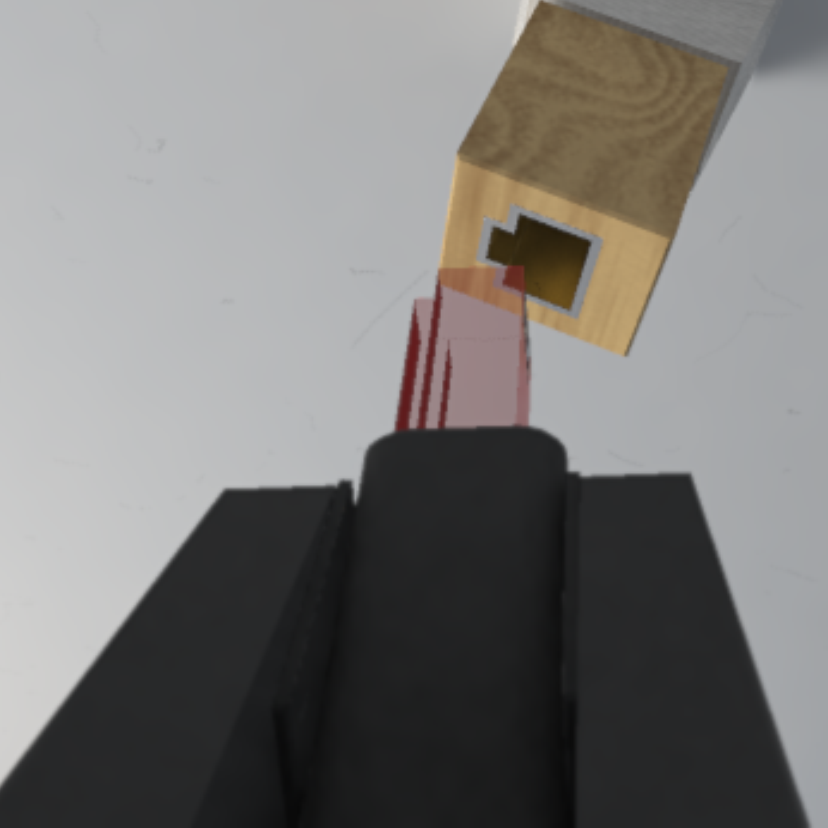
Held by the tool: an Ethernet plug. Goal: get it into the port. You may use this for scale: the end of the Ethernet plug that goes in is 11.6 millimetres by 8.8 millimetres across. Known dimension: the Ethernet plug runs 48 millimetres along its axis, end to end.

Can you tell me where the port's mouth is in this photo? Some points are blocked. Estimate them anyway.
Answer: (545, 263)

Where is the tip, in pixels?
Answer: (486, 315)

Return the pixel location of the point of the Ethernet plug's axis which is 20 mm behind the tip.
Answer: (466, 561)

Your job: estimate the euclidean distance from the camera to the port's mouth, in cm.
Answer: 10.9 cm

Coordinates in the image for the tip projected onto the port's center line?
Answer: (493, 388)

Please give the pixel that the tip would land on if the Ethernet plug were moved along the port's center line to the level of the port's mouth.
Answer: (542, 189)

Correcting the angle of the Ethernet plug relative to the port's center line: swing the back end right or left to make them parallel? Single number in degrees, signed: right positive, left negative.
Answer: -16

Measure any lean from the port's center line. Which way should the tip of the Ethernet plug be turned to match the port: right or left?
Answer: Right

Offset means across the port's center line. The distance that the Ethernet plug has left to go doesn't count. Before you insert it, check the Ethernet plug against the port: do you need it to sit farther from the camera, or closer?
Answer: Farther

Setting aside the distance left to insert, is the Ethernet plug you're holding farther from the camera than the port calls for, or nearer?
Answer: Nearer

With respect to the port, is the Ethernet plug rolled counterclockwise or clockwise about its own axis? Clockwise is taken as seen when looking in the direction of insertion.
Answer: Counterclockwise

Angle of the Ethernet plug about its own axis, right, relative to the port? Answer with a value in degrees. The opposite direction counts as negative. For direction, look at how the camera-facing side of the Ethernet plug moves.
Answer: -13

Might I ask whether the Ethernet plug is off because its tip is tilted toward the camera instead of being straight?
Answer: No

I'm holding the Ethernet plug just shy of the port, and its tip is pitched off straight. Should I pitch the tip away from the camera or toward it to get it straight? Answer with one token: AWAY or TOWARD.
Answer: TOWARD

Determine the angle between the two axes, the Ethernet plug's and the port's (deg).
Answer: 20
